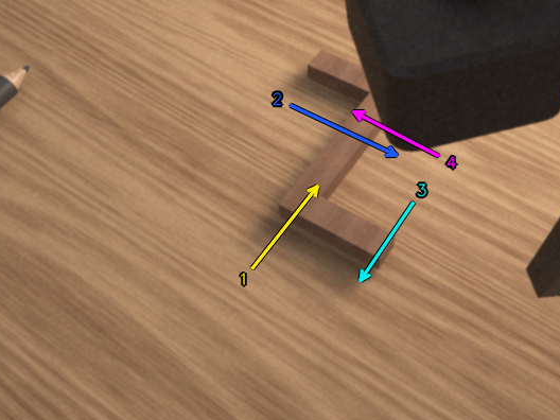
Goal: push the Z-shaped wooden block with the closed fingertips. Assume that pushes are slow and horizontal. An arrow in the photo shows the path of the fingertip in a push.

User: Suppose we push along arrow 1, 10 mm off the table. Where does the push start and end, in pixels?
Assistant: From (252, 268) to (317, 186)

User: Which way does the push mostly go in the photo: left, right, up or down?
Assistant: up

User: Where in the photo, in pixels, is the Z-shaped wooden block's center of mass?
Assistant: (346, 147)

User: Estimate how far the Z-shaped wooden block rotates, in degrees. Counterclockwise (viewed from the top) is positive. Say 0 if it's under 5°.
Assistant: 0
